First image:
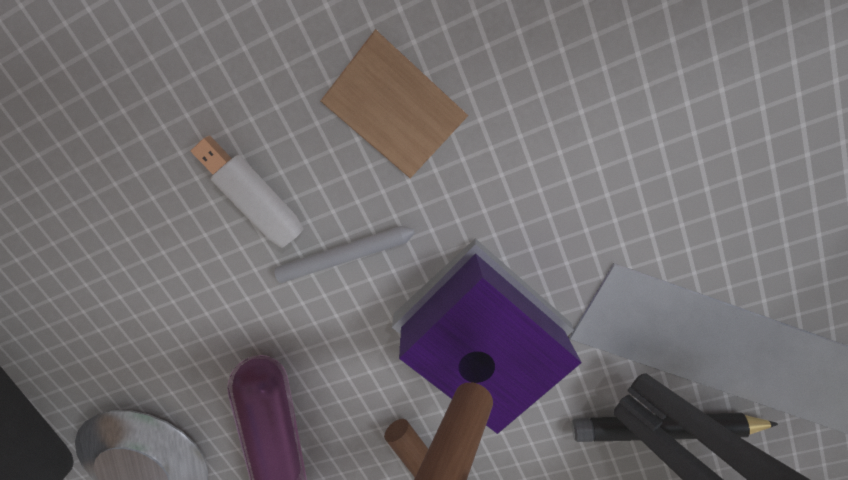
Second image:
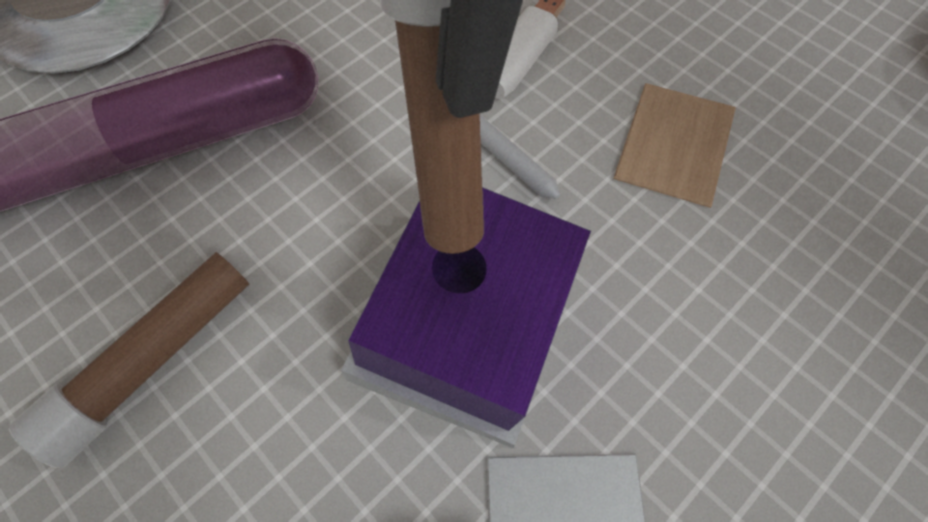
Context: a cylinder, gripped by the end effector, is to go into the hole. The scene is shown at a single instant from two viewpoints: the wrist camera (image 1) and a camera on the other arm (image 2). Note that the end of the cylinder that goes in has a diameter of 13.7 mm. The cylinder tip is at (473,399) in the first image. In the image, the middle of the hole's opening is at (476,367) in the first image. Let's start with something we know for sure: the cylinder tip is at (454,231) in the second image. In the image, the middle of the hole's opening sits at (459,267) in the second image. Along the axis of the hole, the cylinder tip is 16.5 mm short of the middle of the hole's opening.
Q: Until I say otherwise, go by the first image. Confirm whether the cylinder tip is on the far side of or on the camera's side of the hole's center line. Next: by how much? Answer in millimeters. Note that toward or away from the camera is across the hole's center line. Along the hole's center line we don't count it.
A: 1.4 mm to the far side
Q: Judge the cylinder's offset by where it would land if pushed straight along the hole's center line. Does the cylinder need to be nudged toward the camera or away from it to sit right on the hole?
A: Toward it
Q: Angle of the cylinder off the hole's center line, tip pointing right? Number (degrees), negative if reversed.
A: 20
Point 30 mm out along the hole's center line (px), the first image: (486,420)
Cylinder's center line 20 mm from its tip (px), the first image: (457,437)
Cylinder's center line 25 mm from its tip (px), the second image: (446,142)
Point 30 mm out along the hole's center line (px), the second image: (472,211)
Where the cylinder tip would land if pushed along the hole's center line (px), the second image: (448,260)
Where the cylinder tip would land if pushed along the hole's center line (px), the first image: (469,371)
